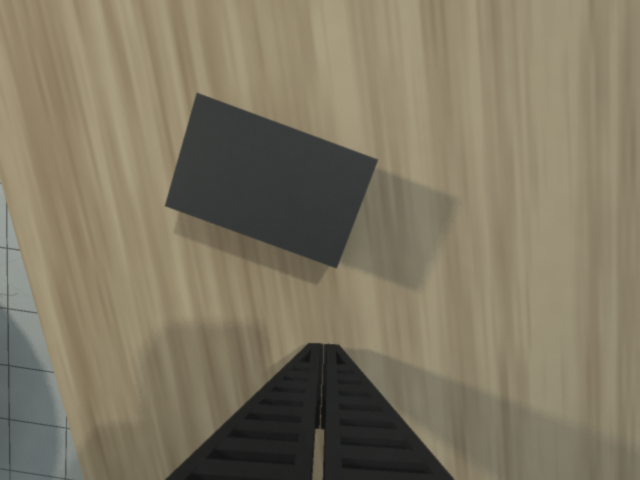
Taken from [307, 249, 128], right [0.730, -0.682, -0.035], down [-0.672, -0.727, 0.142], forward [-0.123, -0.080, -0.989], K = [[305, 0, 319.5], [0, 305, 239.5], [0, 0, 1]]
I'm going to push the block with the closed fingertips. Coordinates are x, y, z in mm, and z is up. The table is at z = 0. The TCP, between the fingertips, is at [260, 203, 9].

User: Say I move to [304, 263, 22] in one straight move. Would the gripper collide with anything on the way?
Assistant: Yes.
